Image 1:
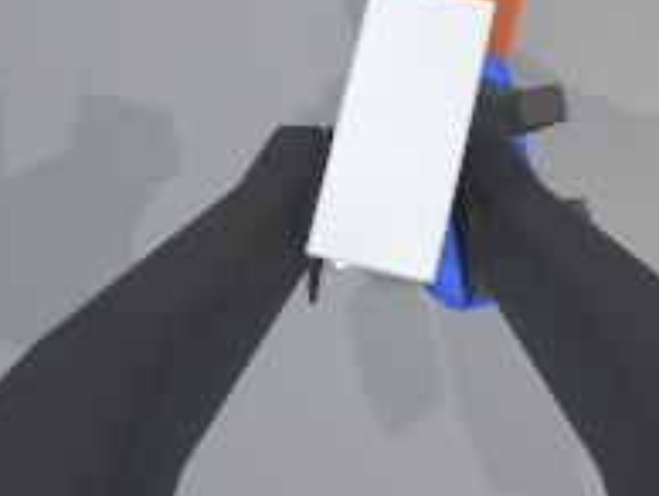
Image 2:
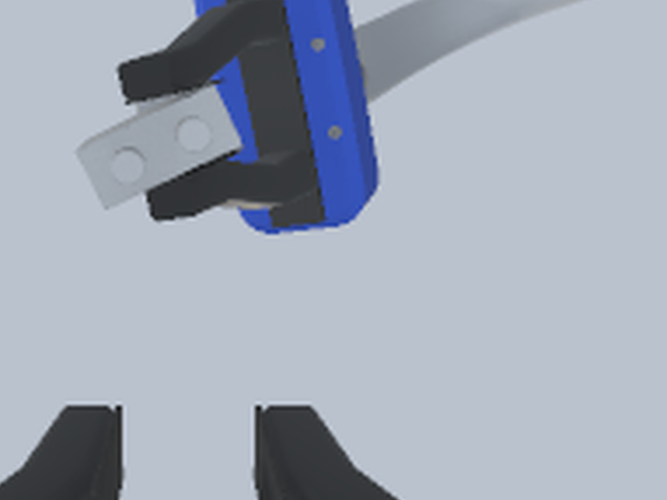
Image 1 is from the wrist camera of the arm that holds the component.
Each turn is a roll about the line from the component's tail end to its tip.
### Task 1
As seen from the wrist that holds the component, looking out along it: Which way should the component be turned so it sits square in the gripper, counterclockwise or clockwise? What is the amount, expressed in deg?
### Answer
Counterclockwise, 13 degrees

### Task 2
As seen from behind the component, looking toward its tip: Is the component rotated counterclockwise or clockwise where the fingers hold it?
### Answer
Clockwise

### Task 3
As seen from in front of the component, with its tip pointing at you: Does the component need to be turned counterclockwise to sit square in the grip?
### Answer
No
